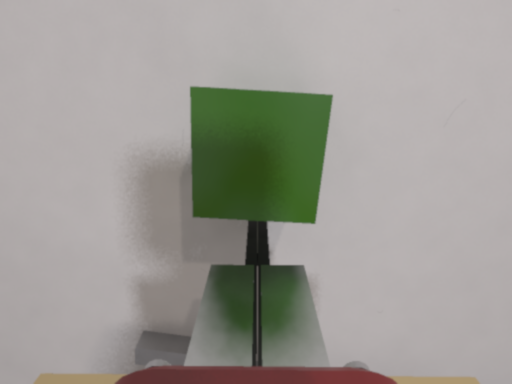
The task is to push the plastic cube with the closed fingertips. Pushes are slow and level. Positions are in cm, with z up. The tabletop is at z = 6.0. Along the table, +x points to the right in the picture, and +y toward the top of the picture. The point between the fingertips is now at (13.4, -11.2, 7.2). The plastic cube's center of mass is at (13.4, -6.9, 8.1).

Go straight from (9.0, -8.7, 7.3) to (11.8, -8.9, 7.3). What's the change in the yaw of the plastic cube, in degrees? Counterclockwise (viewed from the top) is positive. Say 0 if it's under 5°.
20
